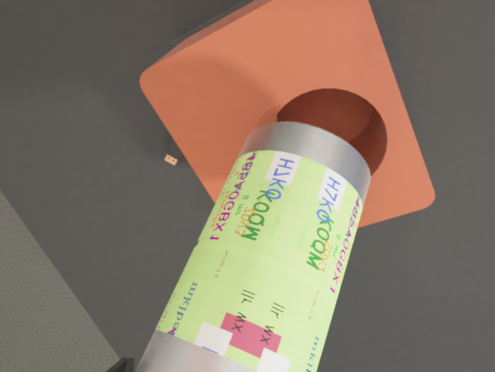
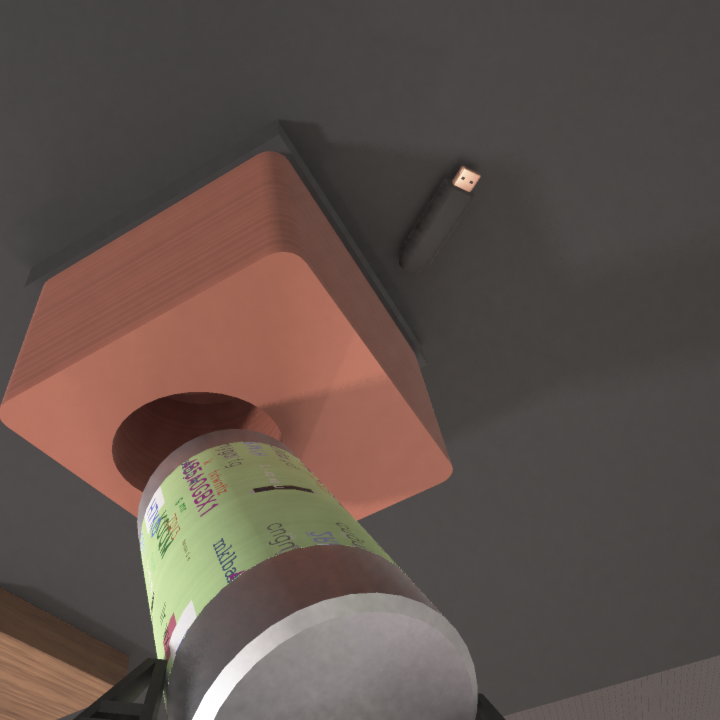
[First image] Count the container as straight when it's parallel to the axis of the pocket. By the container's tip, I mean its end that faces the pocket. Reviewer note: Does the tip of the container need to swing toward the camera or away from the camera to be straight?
The tip needs to swing 28° away from the camera.
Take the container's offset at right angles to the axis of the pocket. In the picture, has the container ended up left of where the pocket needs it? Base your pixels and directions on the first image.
Yes
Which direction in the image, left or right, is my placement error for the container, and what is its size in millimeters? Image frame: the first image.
Left, 7.7 mm
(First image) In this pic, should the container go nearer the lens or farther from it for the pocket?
Farther
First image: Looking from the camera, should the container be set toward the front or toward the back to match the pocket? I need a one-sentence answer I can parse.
It should be set toward the back.
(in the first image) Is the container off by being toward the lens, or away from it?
Toward the lens, 3.6 mm.
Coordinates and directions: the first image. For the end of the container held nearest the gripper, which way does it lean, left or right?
left
